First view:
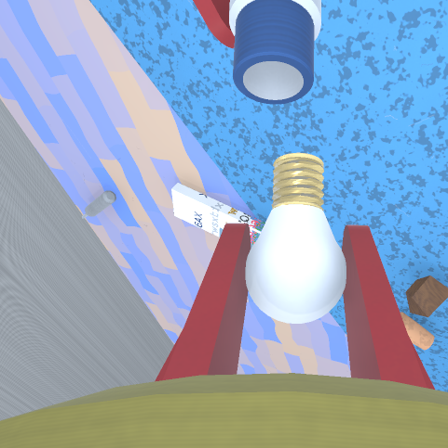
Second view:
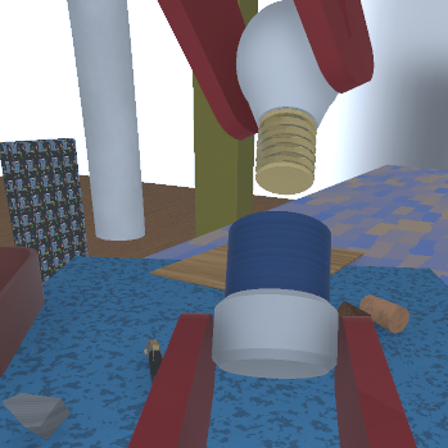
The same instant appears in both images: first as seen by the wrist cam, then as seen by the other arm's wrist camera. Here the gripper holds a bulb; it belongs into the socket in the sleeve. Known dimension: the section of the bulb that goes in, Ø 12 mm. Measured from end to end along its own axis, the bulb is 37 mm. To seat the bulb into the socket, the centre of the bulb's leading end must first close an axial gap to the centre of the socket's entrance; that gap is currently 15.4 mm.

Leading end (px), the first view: (298, 163)
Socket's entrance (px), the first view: (273, 82)
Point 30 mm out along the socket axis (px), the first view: (268, 212)
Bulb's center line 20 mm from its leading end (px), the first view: (296, 247)
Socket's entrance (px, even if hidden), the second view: (280, 233)
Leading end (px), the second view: (284, 181)
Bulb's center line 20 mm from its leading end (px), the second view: (289, 90)
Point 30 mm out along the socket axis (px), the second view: (287, 79)
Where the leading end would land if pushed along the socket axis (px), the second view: (281, 255)
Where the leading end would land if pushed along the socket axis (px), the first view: (300, 103)
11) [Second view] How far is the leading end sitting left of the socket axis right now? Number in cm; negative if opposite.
0.0
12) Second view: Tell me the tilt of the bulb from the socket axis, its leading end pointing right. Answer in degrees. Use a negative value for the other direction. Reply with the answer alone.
-1
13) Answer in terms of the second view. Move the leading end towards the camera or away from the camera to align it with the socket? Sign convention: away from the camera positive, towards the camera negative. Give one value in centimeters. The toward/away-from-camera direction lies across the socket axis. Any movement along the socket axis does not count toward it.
-1.0
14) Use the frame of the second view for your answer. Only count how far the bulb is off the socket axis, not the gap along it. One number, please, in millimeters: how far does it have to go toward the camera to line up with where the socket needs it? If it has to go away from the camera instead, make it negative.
+10 mm
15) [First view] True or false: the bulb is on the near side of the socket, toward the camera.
False
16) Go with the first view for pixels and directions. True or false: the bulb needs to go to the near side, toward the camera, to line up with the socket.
True
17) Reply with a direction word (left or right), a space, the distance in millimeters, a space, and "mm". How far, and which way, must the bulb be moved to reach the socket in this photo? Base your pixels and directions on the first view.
left 6 mm
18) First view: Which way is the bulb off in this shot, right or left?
It's off to the right.
